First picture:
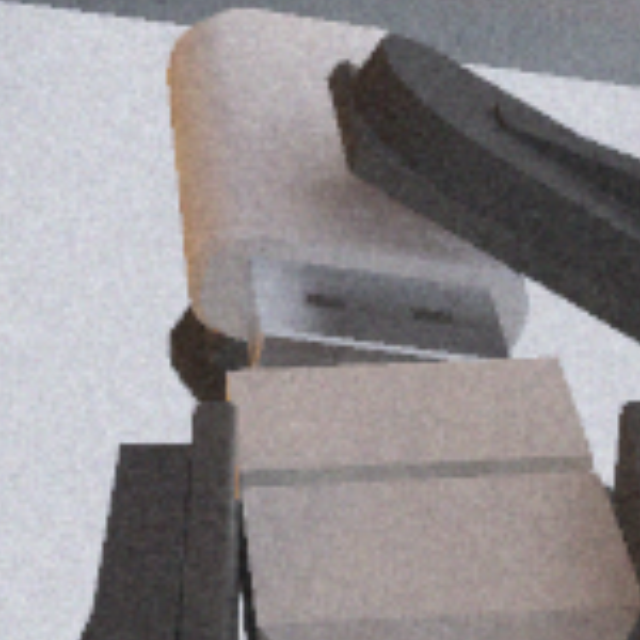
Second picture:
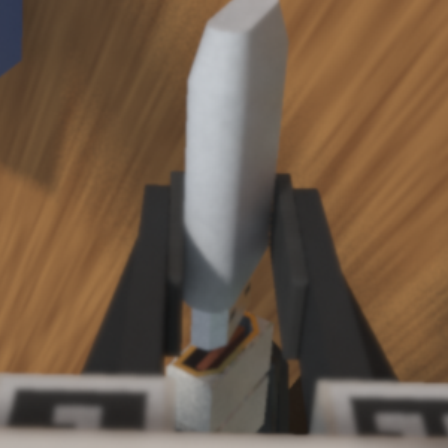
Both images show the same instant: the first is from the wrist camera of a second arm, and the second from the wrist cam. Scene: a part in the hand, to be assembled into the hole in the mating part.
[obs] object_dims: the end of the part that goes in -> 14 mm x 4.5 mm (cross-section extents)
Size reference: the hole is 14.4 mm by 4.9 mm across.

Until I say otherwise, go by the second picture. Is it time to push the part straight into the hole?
No. Twist the part 12° clockwise, as seen from its tail end. Then push it straight in.
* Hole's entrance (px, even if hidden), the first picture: x=390, y=423
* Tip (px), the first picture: x=379, y=383
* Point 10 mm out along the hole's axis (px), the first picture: x=369, y=330
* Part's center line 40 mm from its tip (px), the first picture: x=312, y=88
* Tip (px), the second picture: x=223, y=320
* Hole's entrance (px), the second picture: x=221, y=342
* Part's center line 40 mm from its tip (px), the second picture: x=240, y=64
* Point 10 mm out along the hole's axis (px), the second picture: x=225, y=290
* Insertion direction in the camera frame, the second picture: [-0.02, 0.83, 0.55]
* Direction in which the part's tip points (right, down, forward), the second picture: [-0.02, 0.83, 0.56]
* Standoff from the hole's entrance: 4.3 mm
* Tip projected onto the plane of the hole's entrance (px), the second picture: x=222, y=342
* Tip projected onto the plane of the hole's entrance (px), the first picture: x=388, y=424
